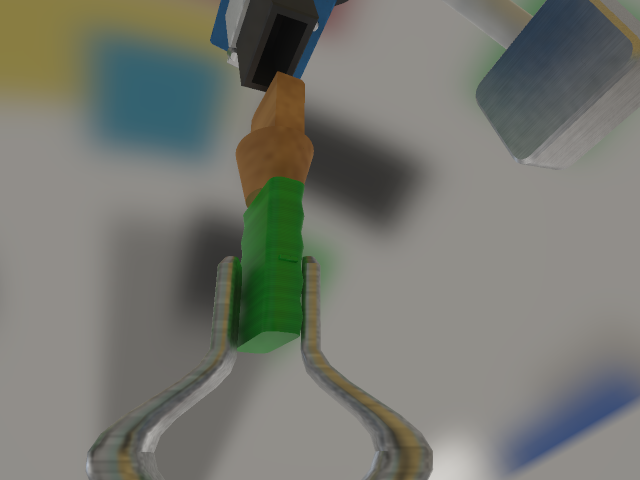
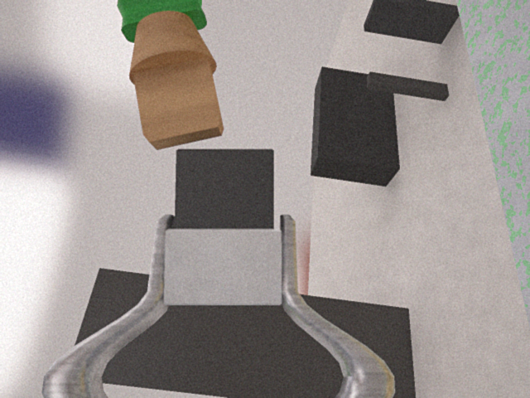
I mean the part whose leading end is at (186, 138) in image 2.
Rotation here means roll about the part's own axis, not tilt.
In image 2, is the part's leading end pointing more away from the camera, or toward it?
toward
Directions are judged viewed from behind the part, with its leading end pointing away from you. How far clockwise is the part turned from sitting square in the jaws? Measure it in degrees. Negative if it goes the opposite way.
26.2
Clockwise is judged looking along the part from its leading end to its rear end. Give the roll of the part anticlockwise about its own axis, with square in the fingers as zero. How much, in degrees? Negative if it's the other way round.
26.2
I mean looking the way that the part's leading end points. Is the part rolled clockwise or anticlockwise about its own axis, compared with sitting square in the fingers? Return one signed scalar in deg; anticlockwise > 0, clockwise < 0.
-26.2
